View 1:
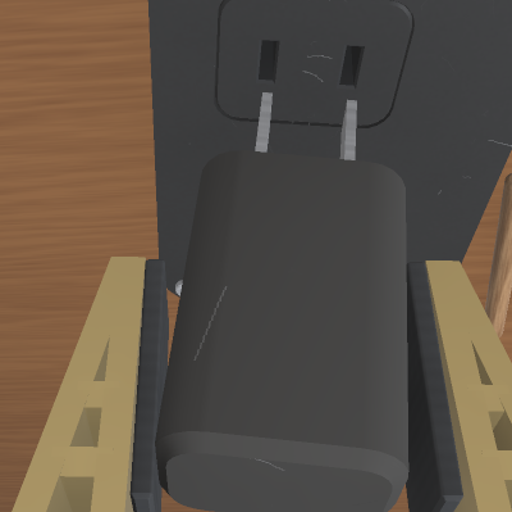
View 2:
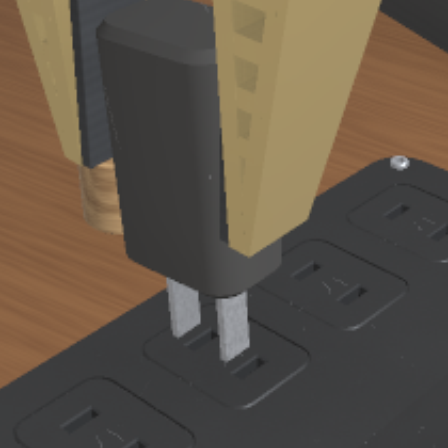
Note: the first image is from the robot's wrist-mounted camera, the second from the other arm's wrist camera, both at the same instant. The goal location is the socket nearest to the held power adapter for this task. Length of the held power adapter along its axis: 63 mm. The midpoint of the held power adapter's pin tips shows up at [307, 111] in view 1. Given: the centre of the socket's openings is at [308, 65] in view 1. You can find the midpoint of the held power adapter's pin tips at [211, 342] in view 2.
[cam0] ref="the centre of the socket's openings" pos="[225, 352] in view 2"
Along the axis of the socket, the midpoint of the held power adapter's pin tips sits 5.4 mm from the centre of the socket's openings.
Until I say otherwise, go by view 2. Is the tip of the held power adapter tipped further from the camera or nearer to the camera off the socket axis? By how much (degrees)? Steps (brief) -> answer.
If it were straight, the held power adapter would be seen about 51° from end-on
It's seen about 54° from end-on
Its rear end leans 54 - 51 = 3° further from the camera, so its tip points nearer to the camera
Answer: Nearer, 3°
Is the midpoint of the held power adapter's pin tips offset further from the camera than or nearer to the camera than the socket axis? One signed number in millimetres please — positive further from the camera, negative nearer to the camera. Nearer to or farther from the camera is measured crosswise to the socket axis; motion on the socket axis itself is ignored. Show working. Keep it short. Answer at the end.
View 2: tip at [211, 342], socket at [225, 352]
View 1: tip at [307, 111], socket at [308, 65]
Let g be the gap along the axis, d the offset away from view 2's camera, and s the offset to the right in view 2
s ≈ -2.8 mm
In view 2 it looks 2.1 mm out along the axis: 0.77 g + 0.63 d = 2.1
In view 1 it looks 6.7 mm out along the axis: 0.61 g - 0.63 d - 0.48 s = 6.7
Solving: g = 5.4 mm, d = -3.3 mm
Answer: -3.3
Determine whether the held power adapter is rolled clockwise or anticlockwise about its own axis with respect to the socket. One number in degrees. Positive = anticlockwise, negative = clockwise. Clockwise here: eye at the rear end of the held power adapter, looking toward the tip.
1
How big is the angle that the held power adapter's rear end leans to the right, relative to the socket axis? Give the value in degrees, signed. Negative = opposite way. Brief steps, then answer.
Tip at [211, 342]
50 mm back along its center line: [188, 99]
If it were straight, that would be at [202, 105]
The difference has a component of 13.9 px to the left
At about 6.06 px/mm, that's 13.9 / 6.06 = 2.3 mm
Its rear end leans asin(2.3 / 50) = 3° that way, so its tip points to the right
Answer: -3
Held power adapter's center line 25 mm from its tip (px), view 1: [297, 234]
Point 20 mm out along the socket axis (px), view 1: [310, 158]
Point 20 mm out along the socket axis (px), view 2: [223, 269]
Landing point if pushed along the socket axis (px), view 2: [211, 363]
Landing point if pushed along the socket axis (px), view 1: [307, 88]
